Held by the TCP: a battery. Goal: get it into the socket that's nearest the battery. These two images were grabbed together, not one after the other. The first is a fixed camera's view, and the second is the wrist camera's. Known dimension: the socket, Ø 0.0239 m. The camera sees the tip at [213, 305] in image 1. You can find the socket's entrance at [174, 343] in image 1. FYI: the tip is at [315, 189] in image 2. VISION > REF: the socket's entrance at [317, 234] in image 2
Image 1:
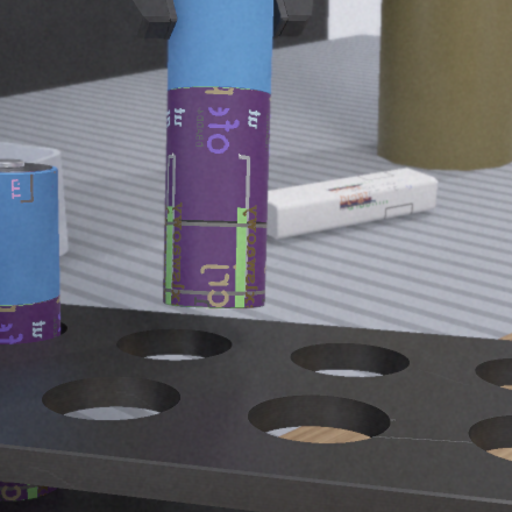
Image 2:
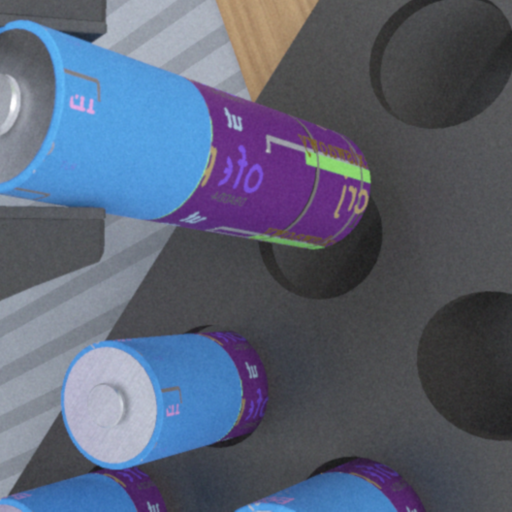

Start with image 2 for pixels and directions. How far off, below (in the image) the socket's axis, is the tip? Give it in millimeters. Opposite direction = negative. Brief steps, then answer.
Tip at [315, 189], socket at [317, 234]
Gap along the axis ≈ 8.4 mm
Pushed straight in, it lands at [333, 193]
Its miss has a component of 42.9 px toward the top of the picture
Scale that way ≈ 5.48 px/mm
Offset = 42.9 / 5.48 = 7.8 mm
Answer: -7.8
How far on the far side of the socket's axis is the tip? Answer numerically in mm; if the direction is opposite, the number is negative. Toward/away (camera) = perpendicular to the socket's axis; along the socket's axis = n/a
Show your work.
Image 2: tip at [315, 189], socket at [317, 234]
Image 1: tip at [213, 305], socket at [174, 343]
Let g be the gap along the axis, d the offset away from image 2's camera, and s the offset downward in image 2
s ≈ -7.8 mm
In image 2 it looks 1.2 mm out along the axis: 0.39 g + 0.92 d + 0.06 s = 1.2
In image 1 it looks 7.9 mm out along the axis: 0.96 g + 0.26 d - 0.04 s = 7.9
Solving: g = 8.4 mm, d = -1.7 mm
Answer: -1.7
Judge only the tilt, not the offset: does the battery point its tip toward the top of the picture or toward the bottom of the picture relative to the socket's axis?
Down
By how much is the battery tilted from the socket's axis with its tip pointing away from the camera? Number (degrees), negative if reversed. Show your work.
Tip at [315, 189]
50 mm back along its center line: [117, 136]
If it were straight, that would be at [159, 156]
The difference has a component of 47.4 px further from the camera
At about 6.2 px/mm, that's 47.4 / 6.2 = 7.6 mm
Its tail end leans asin(7.6 / 50) = 9° that way, so its tip points nearer to the camera
Answer: -9
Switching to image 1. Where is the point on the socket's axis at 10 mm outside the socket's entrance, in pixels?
[174, 296]
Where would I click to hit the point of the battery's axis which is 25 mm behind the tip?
[217, 183]
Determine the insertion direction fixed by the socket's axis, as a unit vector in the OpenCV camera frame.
[-0.03, 0.97, 0.23]
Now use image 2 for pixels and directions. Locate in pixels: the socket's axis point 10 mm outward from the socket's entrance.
[294, 231]
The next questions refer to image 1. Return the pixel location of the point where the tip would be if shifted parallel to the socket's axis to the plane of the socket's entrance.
[213, 344]
